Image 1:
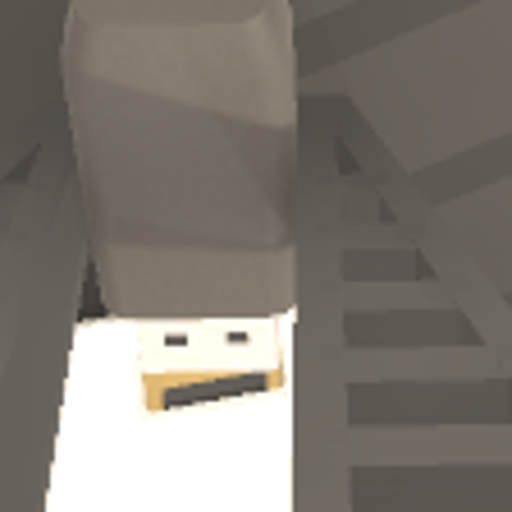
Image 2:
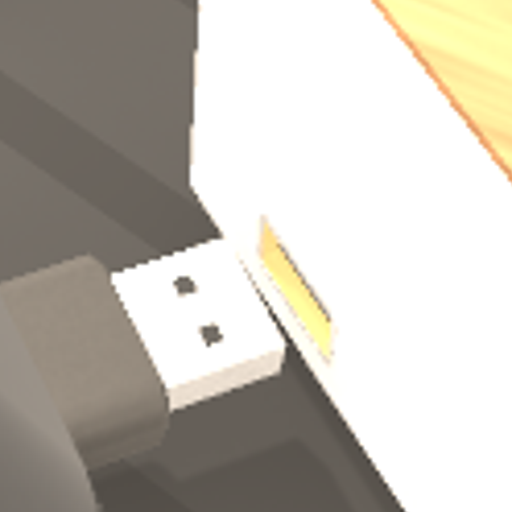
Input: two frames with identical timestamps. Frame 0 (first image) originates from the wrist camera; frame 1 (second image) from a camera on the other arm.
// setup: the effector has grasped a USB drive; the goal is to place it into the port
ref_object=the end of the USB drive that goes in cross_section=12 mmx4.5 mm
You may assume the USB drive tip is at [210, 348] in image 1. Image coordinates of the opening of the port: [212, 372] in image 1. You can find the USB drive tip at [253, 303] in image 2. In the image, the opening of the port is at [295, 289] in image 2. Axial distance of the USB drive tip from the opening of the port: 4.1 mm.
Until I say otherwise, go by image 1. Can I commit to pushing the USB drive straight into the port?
No. Turn the USB drive 9.6 degrees anticlockwise, as seen from its tail end. Then push it straight in.
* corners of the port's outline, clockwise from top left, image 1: [139, 358], [277, 332], [286, 387], [146, 414]
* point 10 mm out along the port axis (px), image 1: [206, 313]
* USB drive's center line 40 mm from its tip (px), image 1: [180, 67]
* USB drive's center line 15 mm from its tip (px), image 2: [96, 358]
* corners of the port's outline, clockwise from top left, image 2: [264, 219], [331, 319], [327, 359], [261, 259]
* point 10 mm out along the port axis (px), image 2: [192, 324]
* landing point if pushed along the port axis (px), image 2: [295, 289]
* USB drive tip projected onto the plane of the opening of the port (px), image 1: [213, 371]
